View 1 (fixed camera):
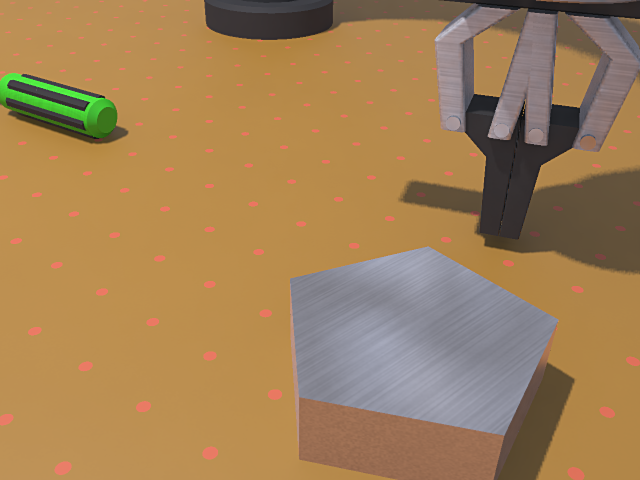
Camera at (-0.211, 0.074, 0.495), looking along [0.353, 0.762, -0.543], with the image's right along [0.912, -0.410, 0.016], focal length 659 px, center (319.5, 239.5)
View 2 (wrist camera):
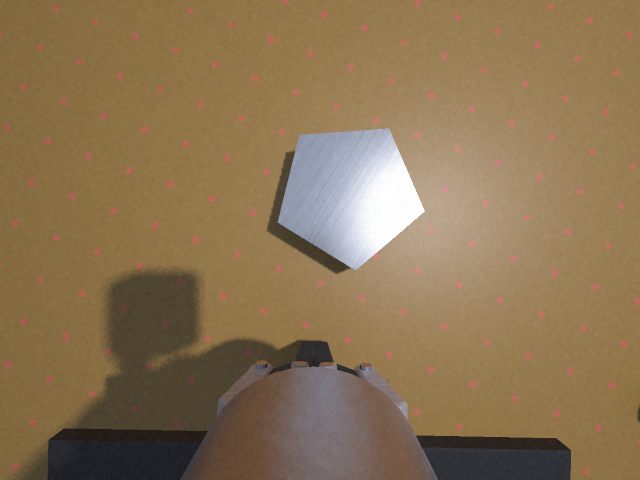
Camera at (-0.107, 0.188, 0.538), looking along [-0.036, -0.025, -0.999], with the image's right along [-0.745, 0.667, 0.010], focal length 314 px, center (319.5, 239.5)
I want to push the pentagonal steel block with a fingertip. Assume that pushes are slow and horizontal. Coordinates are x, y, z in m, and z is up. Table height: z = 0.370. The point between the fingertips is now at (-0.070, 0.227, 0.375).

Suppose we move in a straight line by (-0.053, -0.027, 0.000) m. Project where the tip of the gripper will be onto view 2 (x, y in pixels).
(355, 251)

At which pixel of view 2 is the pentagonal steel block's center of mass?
(347, 196)

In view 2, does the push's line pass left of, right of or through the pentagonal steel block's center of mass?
Right of it

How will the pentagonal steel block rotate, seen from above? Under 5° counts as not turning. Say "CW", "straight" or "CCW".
CCW

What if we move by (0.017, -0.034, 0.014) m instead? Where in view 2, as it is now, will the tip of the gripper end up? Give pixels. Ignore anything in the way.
(238, 340)

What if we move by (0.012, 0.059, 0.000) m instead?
(374, 464)

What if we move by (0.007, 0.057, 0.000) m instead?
(379, 455)

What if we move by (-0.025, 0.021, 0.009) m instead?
(382, 364)

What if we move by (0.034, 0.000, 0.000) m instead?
(264, 406)

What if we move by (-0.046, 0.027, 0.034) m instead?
(443, 362)

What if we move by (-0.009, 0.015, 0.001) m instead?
(346, 371)
